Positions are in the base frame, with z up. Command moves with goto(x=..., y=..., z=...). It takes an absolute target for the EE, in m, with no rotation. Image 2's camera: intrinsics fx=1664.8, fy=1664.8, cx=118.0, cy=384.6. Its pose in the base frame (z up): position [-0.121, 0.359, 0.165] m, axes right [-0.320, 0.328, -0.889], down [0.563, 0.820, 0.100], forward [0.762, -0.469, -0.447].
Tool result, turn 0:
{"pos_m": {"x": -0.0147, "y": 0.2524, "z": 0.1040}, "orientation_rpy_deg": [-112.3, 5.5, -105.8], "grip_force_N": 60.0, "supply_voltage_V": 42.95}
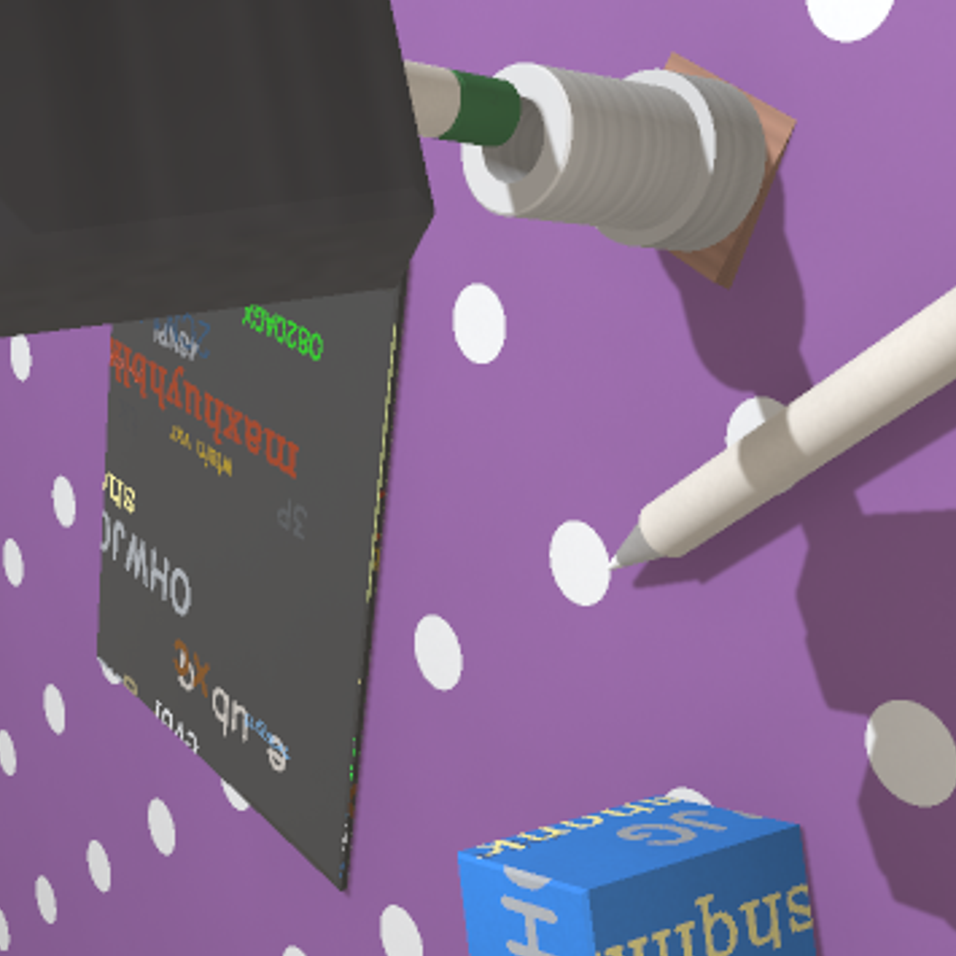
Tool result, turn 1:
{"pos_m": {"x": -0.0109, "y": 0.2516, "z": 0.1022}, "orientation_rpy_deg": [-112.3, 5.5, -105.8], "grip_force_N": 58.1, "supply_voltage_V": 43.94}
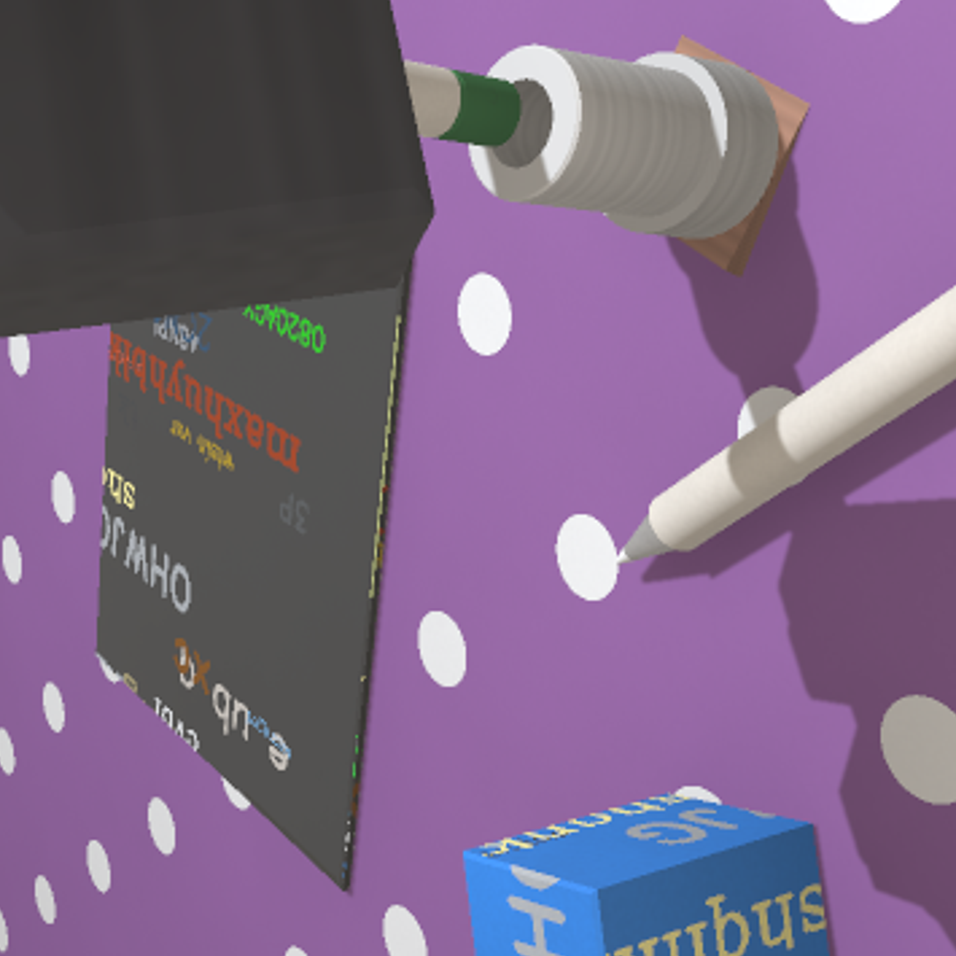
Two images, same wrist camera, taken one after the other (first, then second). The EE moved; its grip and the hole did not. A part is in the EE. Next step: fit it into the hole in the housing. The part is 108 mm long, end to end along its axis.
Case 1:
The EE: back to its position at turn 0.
goto(x=-0.0147, y=0.2524, z=0.1040)
